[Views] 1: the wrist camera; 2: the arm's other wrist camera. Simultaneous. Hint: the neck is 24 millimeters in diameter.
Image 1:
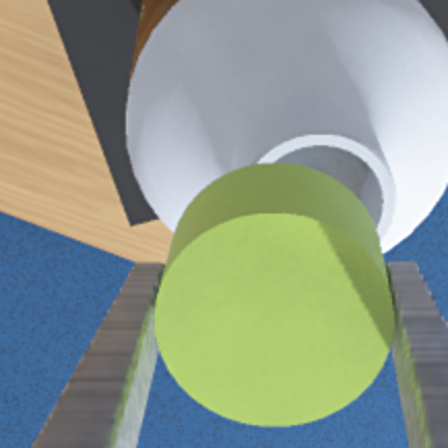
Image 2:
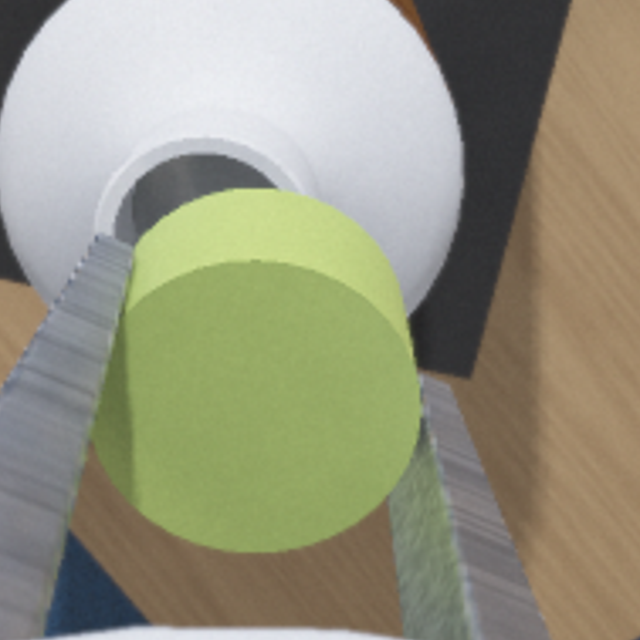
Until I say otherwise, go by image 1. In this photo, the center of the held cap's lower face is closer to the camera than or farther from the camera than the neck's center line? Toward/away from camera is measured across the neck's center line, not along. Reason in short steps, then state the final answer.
Image 1: leading end at (276, 261), neck at (317, 207)
Image 2: leading end at (257, 324), neck at (205, 243)
Let g be the gap along the axis, d the offset away from image 1's camera, and s the offset to the right in image 1
s ≈ -7.2 mm
In image 1 it looks 5.7 mm out along the axis: 0.46 g + 0.89 d + 0.05 s = 5.7
In image 2 it looks 5.7 mm out along the axis: 0.29 g - 0.95 d + 0.05 s = 5.7
Solving: g = 16.0 mm, d = -1.5 mm
Final answer: closer
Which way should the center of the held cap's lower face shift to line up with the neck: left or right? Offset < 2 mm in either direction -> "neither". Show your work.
Leading end at (276, 261), neck at (317, 207)
Gap along the axis ≈ 15.9 mm
Pushed straight on, it lands at (267, 208)
Its miss has a component of 48.8 px left
Scale that way ≈ 6.81 px/mm
Offset = 48.8 / 6.81 = 7.2 mm
Final answer: right
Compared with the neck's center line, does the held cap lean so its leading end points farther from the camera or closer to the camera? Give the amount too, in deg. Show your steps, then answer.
If it were straight, the held cap would be seen about 30° from end-on
It's seen about 25° from end-on
Its tail end leans 30 - 25 = 5° closer to the camera, so its leading end points farther from the camera
Final answer: 5° farther
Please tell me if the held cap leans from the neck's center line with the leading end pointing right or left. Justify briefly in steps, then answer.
Leading end at (276, 261)
10 mm back along its center line: (275, 296)
If it were straight, that would be at (282, 301)
The difference has a component of 5.8 px left
At about 8.08 px/mm, that's 5.8 / 8.08 = 0.7 mm
Its tail end leans asin(0.7 / 10) = 4° that way, so its leading end points right
Final answer: right
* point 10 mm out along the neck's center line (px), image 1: (325, 239)
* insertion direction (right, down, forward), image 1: [-0.10, -0.43, 0.90]
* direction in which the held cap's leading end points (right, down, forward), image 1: [-0.01, -0.36, 0.93]
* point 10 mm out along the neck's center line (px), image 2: (195, 271)
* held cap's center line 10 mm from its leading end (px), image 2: (256, 372)
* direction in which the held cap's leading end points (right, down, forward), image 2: [-0.01, -0.36, 0.93]
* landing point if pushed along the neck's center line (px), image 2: (266, 274)
